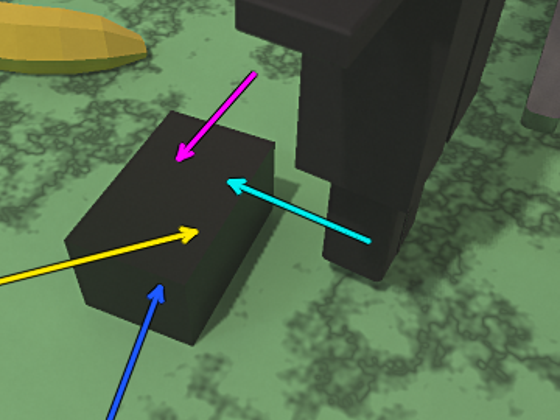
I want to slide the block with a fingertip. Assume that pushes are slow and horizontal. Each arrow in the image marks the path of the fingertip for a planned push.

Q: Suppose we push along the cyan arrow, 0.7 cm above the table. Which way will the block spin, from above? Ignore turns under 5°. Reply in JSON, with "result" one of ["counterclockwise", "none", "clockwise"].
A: {"result": "counterclockwise"}
